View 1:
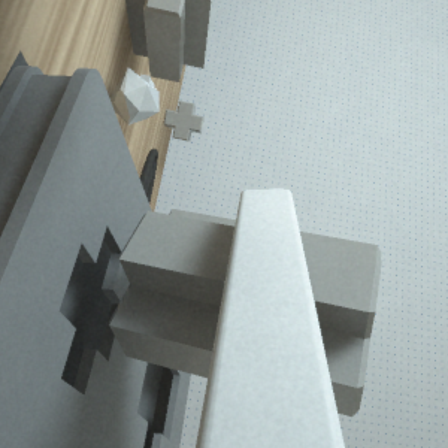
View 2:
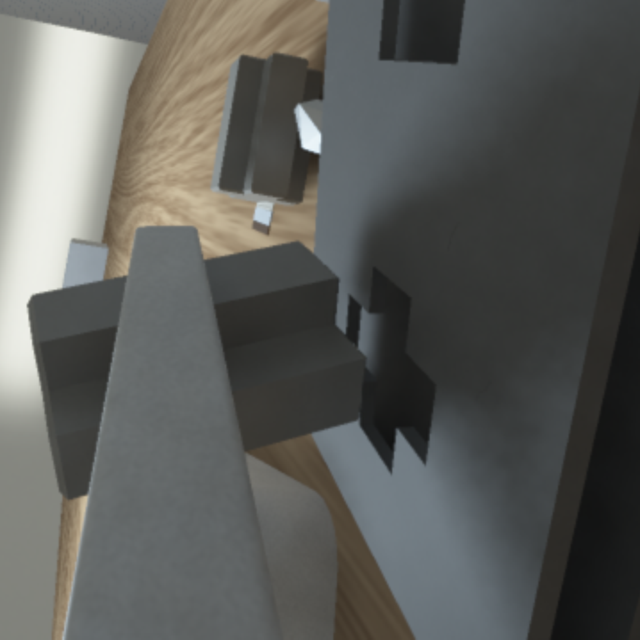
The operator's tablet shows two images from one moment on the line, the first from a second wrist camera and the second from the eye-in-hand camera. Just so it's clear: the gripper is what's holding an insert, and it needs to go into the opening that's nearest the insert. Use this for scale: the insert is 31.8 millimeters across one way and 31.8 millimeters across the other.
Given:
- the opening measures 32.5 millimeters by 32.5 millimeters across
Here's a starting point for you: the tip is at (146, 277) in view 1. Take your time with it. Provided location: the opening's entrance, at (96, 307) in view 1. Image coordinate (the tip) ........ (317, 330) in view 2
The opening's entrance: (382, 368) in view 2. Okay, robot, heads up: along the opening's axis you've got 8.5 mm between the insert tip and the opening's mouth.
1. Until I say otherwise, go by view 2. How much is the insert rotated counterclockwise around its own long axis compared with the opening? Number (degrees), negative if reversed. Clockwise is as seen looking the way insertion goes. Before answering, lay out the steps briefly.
Across its tip, its midline runs from (313, 391) to (322, 262)
Matched to the opening, that would run from (320, 399) to (315, 256)
So it's rolled about 10° clockwise
=> -10
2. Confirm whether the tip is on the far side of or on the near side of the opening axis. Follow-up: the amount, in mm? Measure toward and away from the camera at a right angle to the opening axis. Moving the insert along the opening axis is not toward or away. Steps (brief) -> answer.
View 2: tip at (317, 330), opening at (382, 368)
View 1: tip at (146, 277), opening at (96, 307)
Let g be the gap along the axis, d the offset away from view 2's camera, and s the offset downward in view 2
s ≈ -7.0 mm
In view 2 it looks 10.1 mm out along the axis: 0.92 g + 0.39 d + 0.01 s = 10.1
In view 1 it looks -7.3 mm across the axis (down is positive): -0.98 d + 0.18 s = -7.3
Solving: g = 8.4 mm, d = 6.2 mm
=> 6.2 mm to the far side
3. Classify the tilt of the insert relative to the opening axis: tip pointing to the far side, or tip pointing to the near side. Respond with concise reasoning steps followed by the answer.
If it were straight, the insert would be seen about 72° from end-on
It's seen about 65° from end-on
Its rear end leans 72 - 65 = 7° to the near side, so its tip points to the far side
=> Far side
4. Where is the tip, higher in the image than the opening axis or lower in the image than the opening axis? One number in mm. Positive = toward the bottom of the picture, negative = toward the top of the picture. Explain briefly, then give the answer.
Tip at (317, 330), opening at (382, 368)
Gap along the axis ≈ 8.5 mm
Pushed straight in, it lands at (362, 328)
Its miss has a component of 40.6 px toward the top of the picture
Scale that way ≈ 5.78 px/mm
Offset = 40.6 / 5.78 = 7.0 mm
=> -7.0
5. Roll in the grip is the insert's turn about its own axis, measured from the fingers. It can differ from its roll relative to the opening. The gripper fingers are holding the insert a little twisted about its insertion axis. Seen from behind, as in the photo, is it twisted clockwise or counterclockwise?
Counterclockwise
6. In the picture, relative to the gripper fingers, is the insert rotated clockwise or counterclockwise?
It's rotated counterclockwise.
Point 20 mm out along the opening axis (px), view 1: (188, 314)
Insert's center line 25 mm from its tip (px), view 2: (188, 361)
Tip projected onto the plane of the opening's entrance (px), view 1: (110, 275)
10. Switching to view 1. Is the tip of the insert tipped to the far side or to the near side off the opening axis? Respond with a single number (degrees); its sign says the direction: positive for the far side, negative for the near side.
9
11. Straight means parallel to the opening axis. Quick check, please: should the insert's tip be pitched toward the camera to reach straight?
Yes
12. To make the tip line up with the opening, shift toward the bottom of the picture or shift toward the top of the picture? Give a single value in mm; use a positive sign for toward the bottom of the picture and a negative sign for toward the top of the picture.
7.1
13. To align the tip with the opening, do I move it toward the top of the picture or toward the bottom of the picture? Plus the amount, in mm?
7.1 mm down
